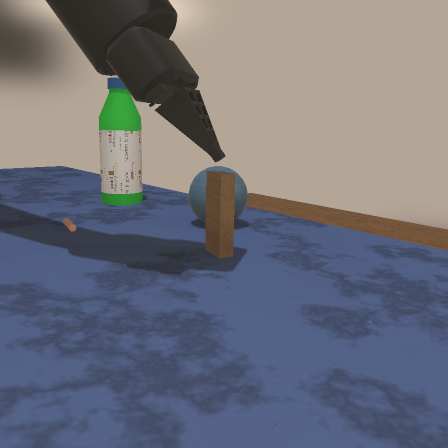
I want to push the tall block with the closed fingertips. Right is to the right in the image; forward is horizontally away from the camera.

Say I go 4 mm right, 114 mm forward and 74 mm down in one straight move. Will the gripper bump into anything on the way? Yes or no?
Yes
